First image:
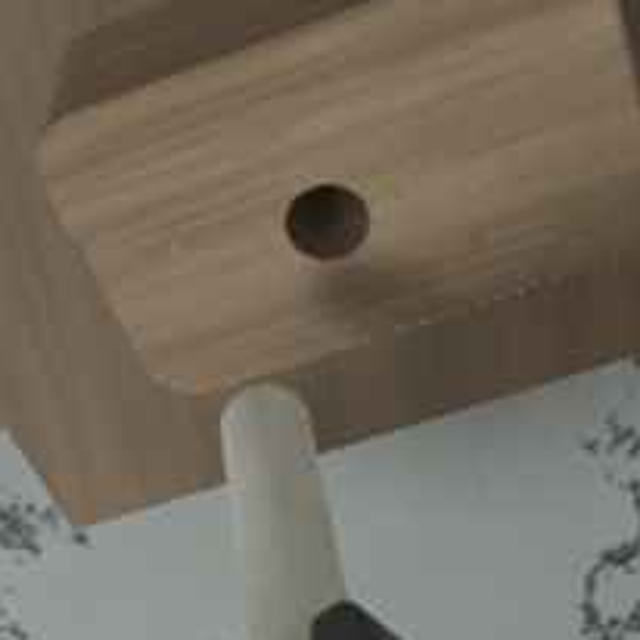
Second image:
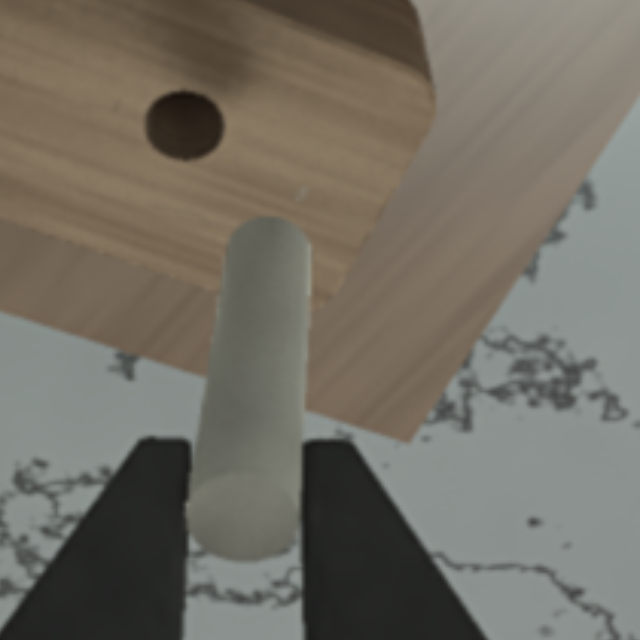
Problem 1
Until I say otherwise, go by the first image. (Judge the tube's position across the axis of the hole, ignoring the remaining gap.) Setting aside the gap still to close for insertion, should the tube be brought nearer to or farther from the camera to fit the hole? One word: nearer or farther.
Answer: nearer
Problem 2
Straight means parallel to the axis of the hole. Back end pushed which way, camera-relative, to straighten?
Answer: Toward the camera.
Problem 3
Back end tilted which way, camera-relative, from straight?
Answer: Away from the camera.
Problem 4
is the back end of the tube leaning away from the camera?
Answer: yes
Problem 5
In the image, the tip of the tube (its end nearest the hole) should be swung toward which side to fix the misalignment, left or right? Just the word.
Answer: right
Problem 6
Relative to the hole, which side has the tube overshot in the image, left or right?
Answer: Left
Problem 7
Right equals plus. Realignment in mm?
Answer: 7 mm
